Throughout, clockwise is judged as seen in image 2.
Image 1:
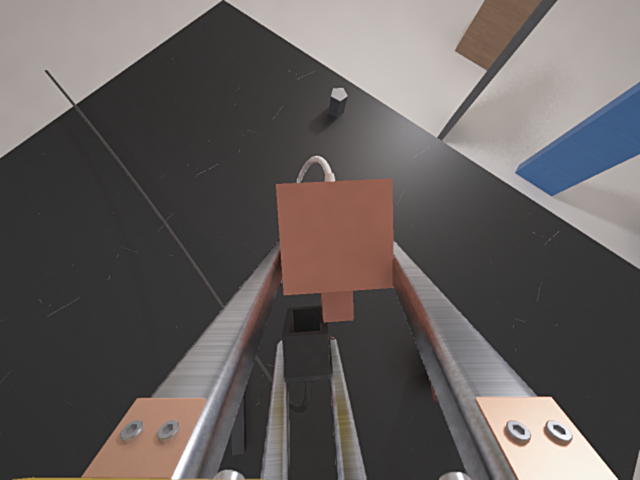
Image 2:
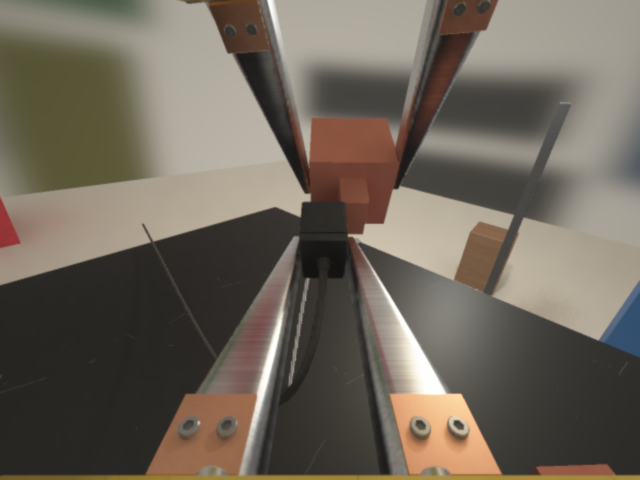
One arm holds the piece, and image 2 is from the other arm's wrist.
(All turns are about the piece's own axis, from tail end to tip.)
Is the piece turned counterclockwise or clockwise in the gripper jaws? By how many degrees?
clockwise, 5 degrees
